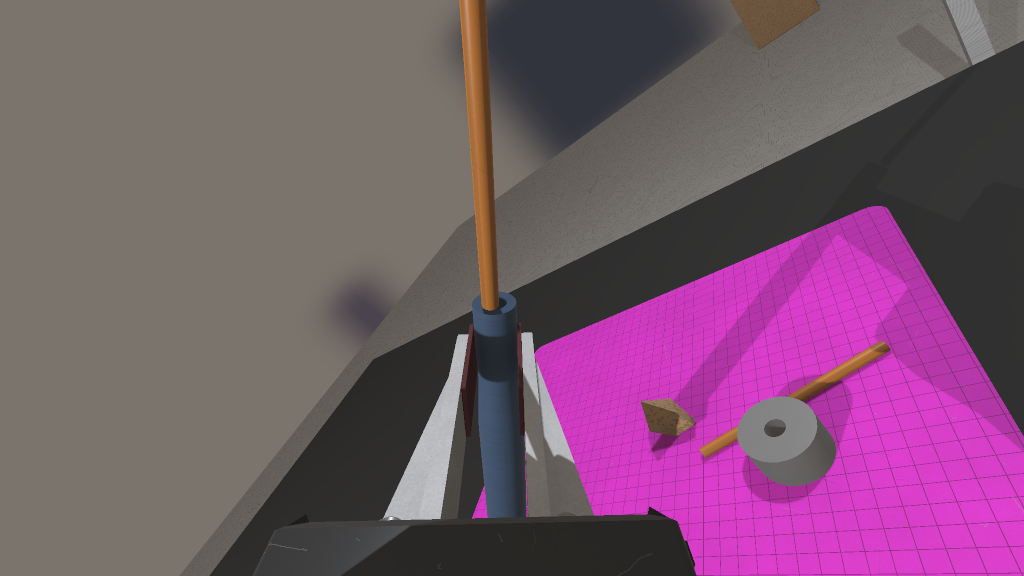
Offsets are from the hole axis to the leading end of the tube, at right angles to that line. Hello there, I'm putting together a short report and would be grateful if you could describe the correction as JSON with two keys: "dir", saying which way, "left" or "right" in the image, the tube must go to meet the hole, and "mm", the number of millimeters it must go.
{"dir": "right", "mm": 1}
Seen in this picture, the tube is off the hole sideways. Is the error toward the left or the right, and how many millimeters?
Toward the left, 1 mm
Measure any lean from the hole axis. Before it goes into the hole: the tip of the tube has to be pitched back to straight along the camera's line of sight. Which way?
Toward the lens
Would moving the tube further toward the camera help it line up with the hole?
No
